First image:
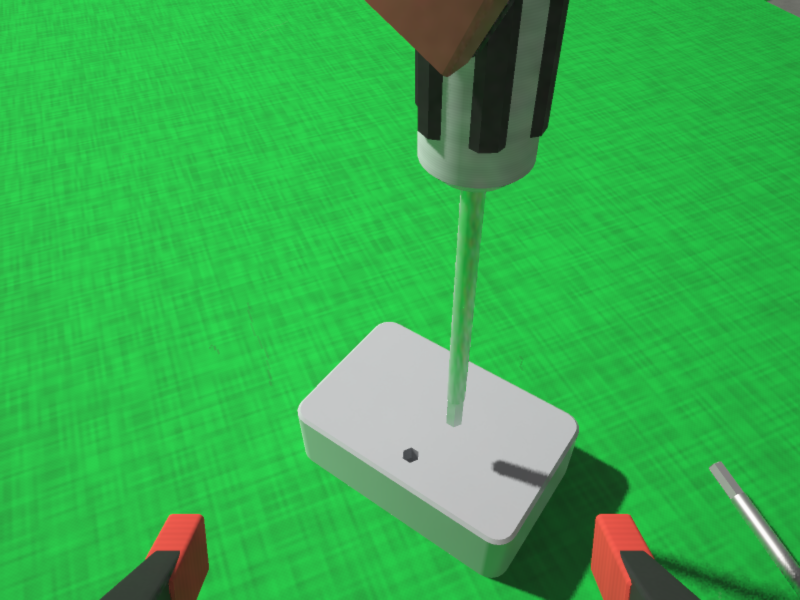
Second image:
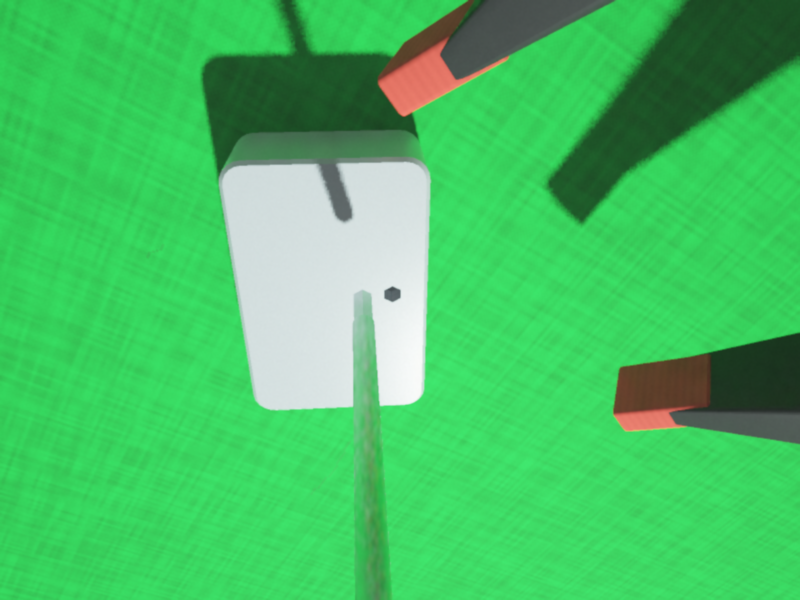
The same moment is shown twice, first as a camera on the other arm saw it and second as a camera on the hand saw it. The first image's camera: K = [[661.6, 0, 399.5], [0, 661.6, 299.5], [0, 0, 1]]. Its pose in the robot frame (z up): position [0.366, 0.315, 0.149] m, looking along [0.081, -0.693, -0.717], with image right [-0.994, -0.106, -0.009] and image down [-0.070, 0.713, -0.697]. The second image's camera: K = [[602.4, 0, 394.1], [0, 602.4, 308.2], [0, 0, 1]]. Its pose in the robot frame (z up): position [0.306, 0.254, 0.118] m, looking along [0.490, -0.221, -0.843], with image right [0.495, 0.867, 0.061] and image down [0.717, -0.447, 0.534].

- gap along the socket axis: 15 mm
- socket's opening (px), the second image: (392, 294)
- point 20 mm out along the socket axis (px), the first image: (410, 411)
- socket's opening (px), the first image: (410, 455)
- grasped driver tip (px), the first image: (453, 420)
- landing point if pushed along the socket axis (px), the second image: (361, 265)
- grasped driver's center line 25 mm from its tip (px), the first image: (459, 357)
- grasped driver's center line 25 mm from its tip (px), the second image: (365, 371)
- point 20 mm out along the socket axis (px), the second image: (398, 343)
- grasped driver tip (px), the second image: (362, 297)
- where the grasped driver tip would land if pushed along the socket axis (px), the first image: (451, 451)

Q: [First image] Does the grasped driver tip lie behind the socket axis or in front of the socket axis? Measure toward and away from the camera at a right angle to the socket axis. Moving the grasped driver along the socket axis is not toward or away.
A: behind

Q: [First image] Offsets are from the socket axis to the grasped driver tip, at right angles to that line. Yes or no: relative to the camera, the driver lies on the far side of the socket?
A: Yes
